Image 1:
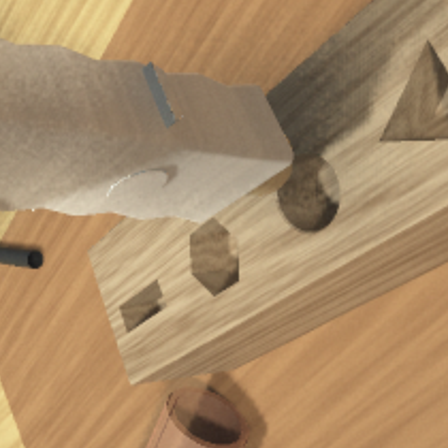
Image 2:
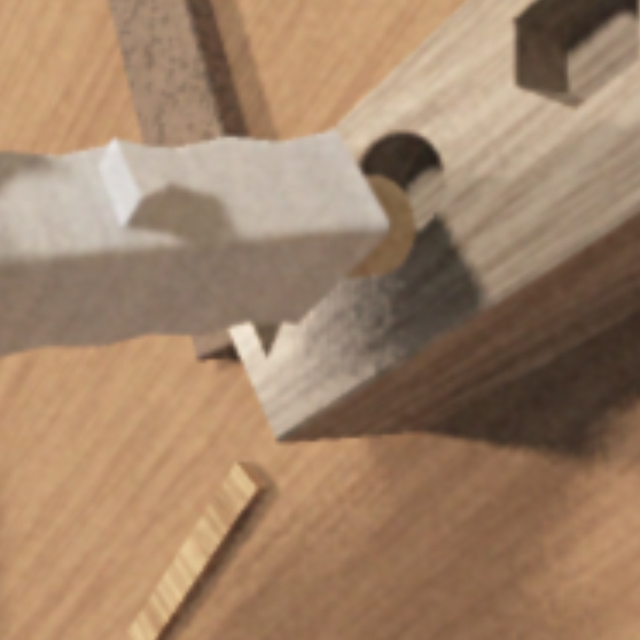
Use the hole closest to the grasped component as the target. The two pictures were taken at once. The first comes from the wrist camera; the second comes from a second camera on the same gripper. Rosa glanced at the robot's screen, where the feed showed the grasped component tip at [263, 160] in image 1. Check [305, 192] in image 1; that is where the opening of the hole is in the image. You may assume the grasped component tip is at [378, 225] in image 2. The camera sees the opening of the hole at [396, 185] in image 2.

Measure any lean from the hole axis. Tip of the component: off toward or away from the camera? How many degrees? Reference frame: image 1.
Away, 9°

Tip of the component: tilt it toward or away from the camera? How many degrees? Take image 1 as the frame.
Toward, 9°

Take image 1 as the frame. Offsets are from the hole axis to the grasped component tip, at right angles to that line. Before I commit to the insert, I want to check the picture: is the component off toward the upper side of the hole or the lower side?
It's off toward the upper side in the picture.

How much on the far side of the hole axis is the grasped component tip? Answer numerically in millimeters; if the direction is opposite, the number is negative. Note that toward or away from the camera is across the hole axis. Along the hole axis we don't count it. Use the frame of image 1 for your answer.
2.9

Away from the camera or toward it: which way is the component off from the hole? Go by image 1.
away
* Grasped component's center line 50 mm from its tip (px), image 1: [57, 134]
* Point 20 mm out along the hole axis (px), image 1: [222, 195]
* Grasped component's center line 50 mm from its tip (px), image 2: [36, 256]
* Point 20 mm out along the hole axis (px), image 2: [289, 178]
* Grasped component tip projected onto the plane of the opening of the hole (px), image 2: [416, 227]
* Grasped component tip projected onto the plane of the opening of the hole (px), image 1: [292, 159]

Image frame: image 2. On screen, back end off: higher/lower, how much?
Lower, 6°
